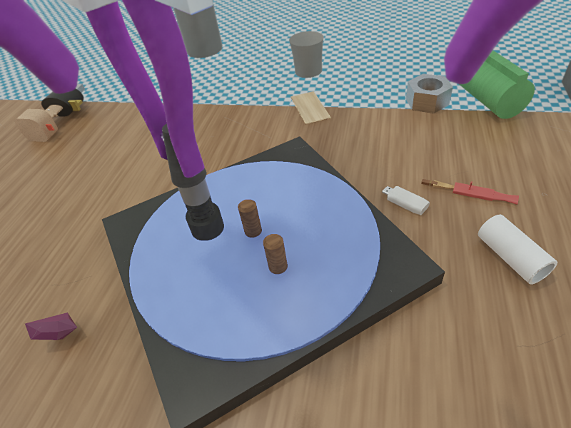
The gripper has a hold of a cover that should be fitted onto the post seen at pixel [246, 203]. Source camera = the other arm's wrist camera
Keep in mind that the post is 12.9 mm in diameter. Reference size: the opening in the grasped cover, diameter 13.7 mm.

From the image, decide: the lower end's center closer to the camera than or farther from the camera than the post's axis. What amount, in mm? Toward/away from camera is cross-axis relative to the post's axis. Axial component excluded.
12.4 mm closer
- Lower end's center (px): (207, 228)
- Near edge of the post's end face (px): (248, 208)
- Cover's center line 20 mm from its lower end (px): (200, 206)
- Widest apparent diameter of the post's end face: 13 px
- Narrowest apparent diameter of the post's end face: 9 px
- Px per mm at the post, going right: 1.5
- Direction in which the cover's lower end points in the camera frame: [0.09, 0.68, 0.73]
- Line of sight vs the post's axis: 47°

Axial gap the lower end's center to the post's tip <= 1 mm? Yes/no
Yes
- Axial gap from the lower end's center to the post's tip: 0.3 mm
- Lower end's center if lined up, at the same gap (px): (246, 203)
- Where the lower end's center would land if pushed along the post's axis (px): (207, 228)
